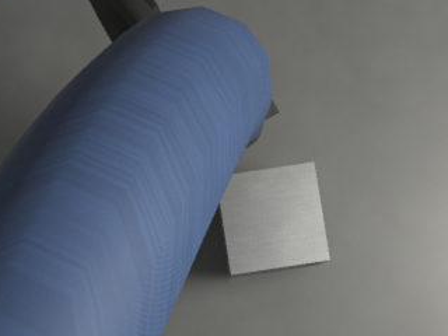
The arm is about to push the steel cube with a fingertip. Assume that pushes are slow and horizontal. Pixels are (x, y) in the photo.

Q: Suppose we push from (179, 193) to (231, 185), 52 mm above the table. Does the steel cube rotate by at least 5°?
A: Yes.
